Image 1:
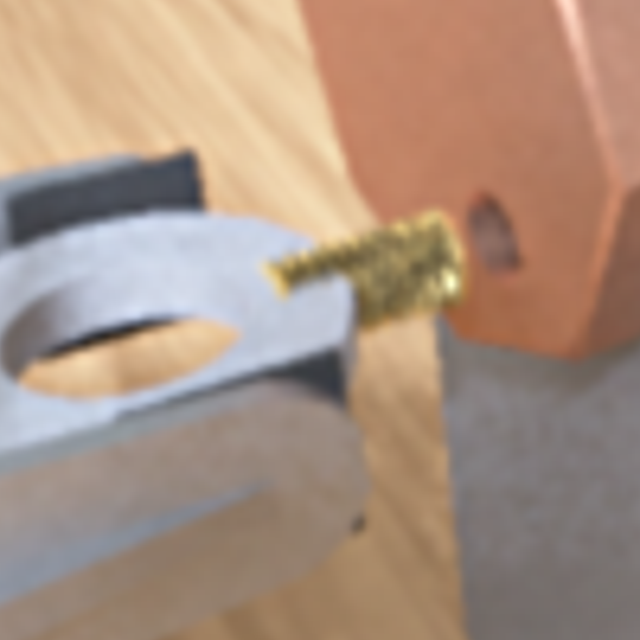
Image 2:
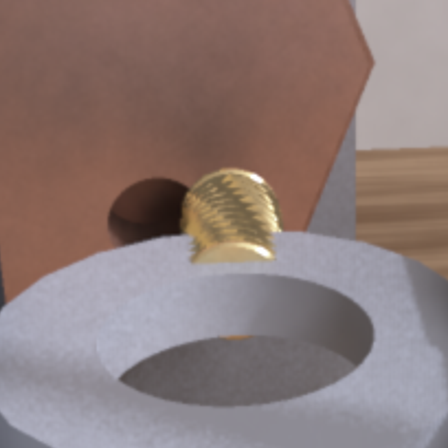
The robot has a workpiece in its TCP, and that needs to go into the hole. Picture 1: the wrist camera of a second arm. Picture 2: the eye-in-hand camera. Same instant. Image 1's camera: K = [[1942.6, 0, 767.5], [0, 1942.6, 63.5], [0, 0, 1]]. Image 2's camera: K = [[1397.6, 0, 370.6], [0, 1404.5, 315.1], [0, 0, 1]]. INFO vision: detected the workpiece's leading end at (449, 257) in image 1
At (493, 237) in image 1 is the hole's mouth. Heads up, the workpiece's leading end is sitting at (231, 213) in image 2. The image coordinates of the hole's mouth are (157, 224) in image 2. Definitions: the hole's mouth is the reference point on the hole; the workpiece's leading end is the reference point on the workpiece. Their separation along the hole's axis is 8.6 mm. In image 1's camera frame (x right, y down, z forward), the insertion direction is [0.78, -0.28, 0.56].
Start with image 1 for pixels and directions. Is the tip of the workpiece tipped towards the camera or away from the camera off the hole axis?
Towards

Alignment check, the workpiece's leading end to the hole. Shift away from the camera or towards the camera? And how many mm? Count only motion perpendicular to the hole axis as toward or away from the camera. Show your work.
Image 1: tip at (449, 257), hole at (493, 237)
Image 2: tip at (231, 213), hole at (157, 224)
Let g be the gap along the axis, d the offset away from image 1's camera, and s the offset downward in image 1
s ≈ 0.3 mm
In image 1 it looks 4.6 mm out along the axis: 0.91 g + 0.42 d = 4.6
In image 2 it looks 7.3 mm across the axis (right is positive): -0.91 d + 0.41 s = 7.3
Solving: g = 8.7 mm, d = -7.9 mm
So: 7.9 mm away

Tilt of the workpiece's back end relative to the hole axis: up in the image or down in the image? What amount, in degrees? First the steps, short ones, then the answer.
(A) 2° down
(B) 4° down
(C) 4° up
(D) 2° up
Tip at (449, 257)
30 mm back along its center line: (137, 352)
If it were straight, that would be at (152, 371)
The difference has a component of 22.9 px up in the image
At about 11.27 px/mm, that's 22.9 / 11.27 = 2.0 mm
Its back end leans asin(2.0 / 30) = 4° that way, so its tip points down in the image
So: C
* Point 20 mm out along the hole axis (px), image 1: (315, 305)
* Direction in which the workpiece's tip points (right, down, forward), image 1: [0.86, -0.24, 0.46]
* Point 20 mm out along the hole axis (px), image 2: (179, 309)
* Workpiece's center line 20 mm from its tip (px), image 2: (235, 306)
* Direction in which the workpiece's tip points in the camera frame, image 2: [-0.11, -0.46, 0.88]
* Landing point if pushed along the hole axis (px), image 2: (218, 181)
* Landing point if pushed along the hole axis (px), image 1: (525, 228)
